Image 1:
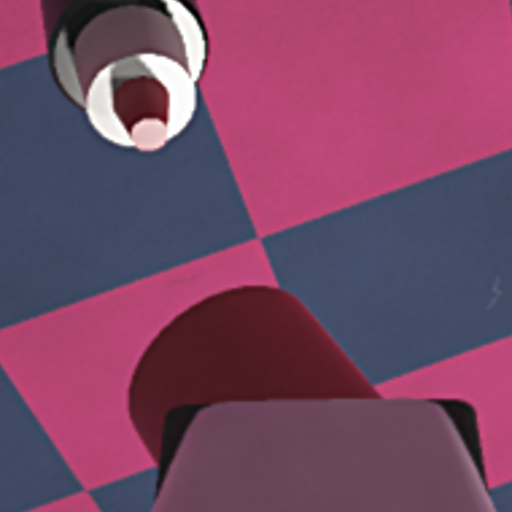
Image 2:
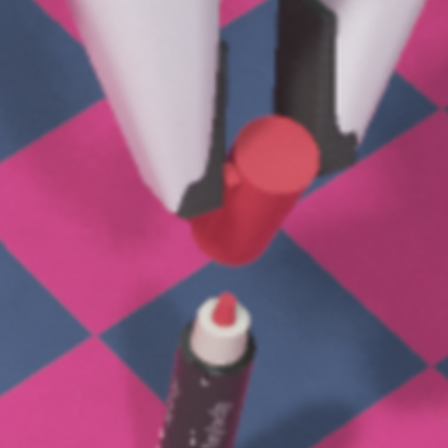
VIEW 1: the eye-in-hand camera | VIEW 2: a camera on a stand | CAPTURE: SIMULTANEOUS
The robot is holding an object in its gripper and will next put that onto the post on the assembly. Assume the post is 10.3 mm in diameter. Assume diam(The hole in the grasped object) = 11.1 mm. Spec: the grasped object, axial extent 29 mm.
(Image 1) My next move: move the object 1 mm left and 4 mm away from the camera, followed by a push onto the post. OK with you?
No. That move goes the wrong way. Tilt the object's tail end 16° left, pivoting on its leading end. Shift the object 1 mm left and 4 mm toward the camera. Then guide it straight on.
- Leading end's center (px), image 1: (222, 369)
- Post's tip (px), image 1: (149, 134)
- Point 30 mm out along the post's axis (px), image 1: (212, 393)
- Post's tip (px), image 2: (227, 300)
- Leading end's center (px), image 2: (229, 229)
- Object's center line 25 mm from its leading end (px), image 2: (270, 164)
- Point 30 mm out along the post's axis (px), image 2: (249, 195)
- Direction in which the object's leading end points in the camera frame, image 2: [-0.11, 0.34, 0.93]
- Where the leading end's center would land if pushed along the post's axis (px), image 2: (212, 312)
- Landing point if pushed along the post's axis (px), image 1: (171, 170)
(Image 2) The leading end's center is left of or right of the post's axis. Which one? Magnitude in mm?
Left, 2 mm
